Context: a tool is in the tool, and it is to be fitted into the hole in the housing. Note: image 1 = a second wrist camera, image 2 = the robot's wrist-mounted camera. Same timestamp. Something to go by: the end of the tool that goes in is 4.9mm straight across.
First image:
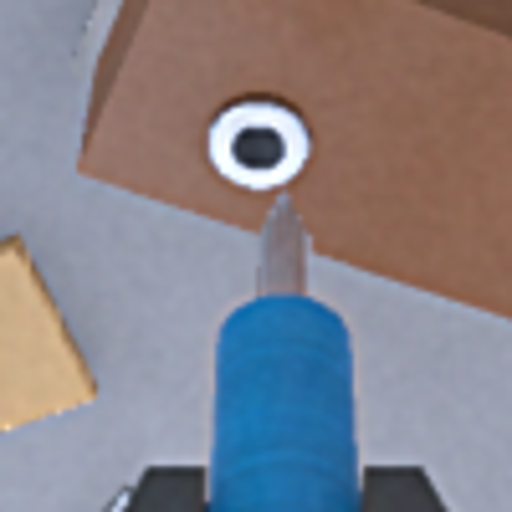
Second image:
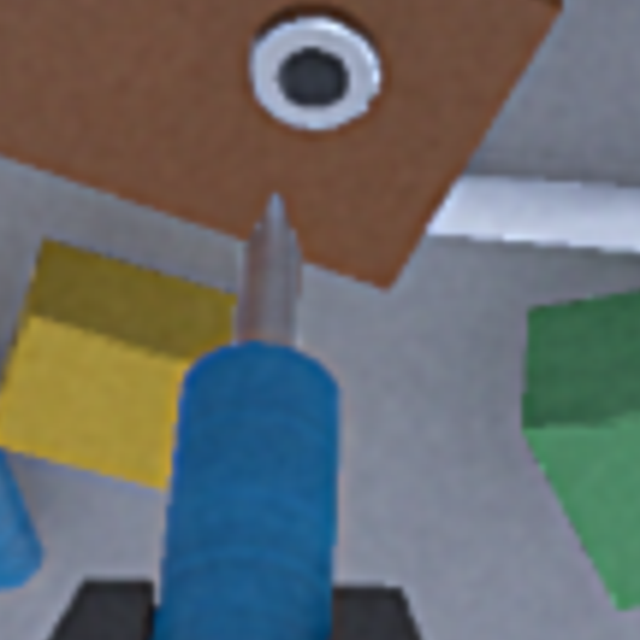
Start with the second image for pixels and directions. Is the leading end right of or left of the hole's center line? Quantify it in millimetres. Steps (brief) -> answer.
Leading end at (276, 197), hole at (313, 79)
Gap along the axis ≈ 11.8 mm
Pushed straight in, it lands at (283, 103)
Its miss has a component of 28.6 px left
Scale that way ≈ 12.17 px/mm
Offset = 28.6 / 12.17 = 2.4 mm
Final answer: Left, 2.4 mm

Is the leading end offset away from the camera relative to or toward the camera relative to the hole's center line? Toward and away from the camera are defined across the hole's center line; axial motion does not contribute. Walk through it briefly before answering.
The second image: leading end at (276, 197), hole at (313, 79)
The first image: leading end at (283, 195), hole at (258, 148)
Let g be the gap along the axis, d the offset away from the second image's camera, and s the offset to the right in the second image
s ≈ -2.4 mm
In the second image it looks 9.2 mm out along the axis: 0.6 g + 0.8 d + 0.01 s = 9.2
In the first image it looks 4.6 mm out along the axis: 0.56 g - 0.83 d - 0.04 s = 4.6
Solving: g = 11.9 mm, d = 2.6 mm
Final answer: Away

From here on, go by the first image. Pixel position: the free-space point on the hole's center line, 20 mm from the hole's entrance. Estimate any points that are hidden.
(256, 267)

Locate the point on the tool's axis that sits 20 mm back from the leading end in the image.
(283, 328)

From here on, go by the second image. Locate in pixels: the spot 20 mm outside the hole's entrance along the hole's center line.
(303, 243)

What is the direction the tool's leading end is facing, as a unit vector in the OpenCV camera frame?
[0.03, -0.82, 0.57]

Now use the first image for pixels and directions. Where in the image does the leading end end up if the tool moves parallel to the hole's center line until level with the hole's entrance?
(282, 128)

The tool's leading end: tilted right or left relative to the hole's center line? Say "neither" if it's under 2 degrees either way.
neither
